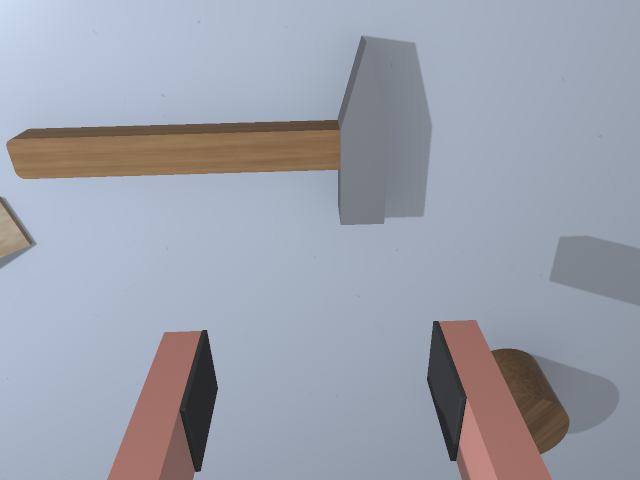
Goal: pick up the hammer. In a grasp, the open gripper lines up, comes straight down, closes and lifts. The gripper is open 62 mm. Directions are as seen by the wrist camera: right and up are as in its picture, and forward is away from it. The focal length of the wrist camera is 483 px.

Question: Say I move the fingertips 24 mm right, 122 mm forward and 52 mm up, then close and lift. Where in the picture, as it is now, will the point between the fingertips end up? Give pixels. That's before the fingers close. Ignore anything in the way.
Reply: (366, 204)

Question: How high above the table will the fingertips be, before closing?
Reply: 10 mm

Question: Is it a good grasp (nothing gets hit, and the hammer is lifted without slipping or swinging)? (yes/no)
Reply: yes
